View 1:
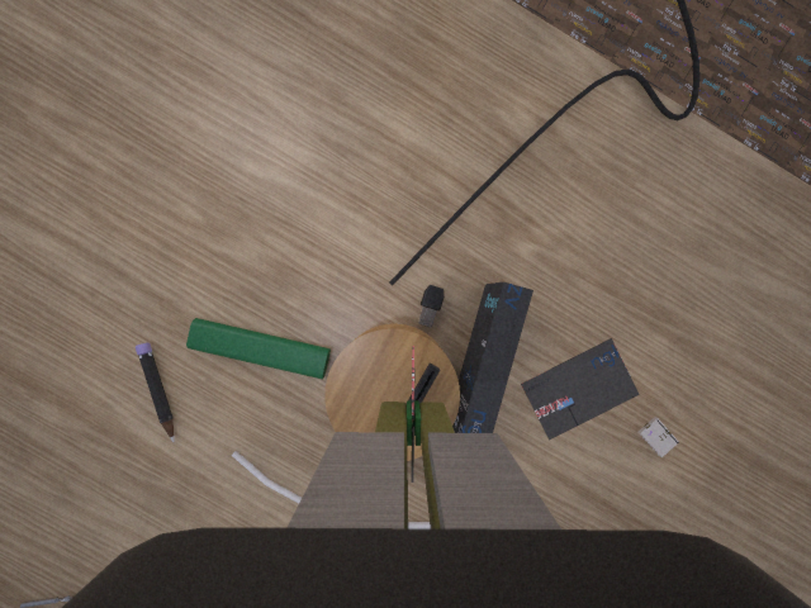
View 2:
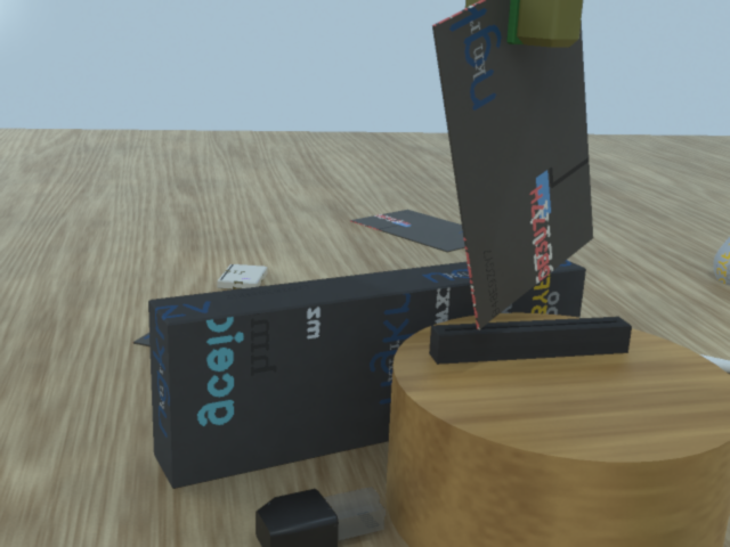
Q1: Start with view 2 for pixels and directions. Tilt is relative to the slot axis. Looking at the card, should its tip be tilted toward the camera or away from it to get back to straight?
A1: toward
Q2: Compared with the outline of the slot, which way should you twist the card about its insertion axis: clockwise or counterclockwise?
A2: Twist it clockwise.
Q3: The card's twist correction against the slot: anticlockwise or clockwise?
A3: The twist correction is clockwise.
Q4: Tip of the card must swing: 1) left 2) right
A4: 1
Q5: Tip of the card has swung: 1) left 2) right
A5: 2
